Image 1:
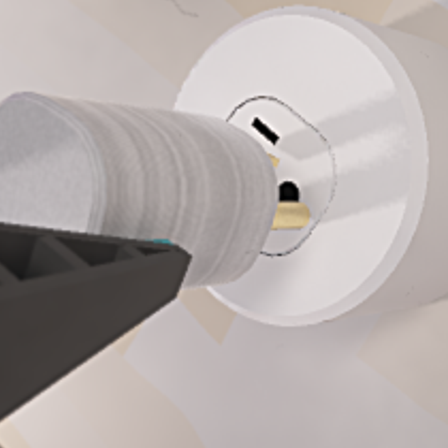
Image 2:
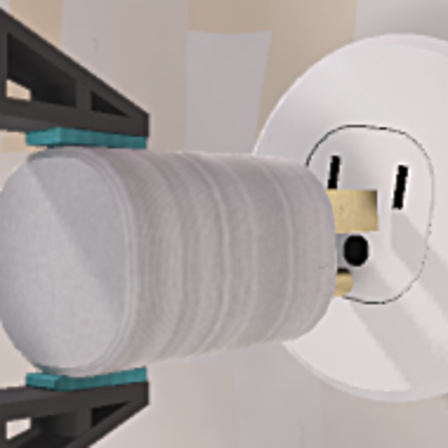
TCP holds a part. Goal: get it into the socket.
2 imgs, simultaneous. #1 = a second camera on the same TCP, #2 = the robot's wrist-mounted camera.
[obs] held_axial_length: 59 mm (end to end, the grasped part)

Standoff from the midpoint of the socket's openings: 1.8 mm
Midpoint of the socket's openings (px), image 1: (266, 175)
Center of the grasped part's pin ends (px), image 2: (341, 244)
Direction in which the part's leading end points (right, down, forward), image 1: [0.63, 0.00, 0.77]
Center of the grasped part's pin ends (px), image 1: (274, 200)
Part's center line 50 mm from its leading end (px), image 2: (108, 259)

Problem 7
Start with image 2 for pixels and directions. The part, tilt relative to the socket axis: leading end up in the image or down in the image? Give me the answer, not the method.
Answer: Up

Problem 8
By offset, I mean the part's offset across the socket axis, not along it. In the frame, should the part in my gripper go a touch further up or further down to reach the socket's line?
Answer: up

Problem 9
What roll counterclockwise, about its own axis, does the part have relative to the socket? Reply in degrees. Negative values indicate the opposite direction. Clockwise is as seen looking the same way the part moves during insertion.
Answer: +10.5

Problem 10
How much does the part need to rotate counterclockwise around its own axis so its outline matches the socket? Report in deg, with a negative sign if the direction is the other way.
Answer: -10.5
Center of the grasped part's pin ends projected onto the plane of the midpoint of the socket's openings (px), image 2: (348, 244)
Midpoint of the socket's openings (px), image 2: (361, 214)
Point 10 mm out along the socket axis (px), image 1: (232, 174)

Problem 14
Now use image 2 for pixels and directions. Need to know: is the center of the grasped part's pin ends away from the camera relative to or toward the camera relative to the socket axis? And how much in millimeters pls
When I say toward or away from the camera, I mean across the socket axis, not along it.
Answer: Away, 2.4 mm

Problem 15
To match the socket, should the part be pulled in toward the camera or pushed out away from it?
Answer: Pulled in
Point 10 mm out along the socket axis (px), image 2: (323, 212)
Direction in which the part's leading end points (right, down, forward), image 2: [0.66, -0.05, 0.75]
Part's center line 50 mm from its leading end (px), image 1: (70, 198)
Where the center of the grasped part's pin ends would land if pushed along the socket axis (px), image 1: (280, 200)

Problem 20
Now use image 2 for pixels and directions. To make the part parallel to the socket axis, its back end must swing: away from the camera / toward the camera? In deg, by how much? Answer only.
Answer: Away, 0.8°
